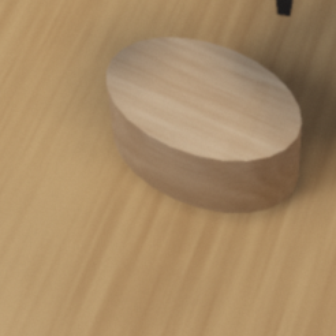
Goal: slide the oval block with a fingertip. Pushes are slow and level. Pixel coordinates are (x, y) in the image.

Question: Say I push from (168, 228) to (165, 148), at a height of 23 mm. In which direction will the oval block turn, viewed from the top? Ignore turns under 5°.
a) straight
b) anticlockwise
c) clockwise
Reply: c
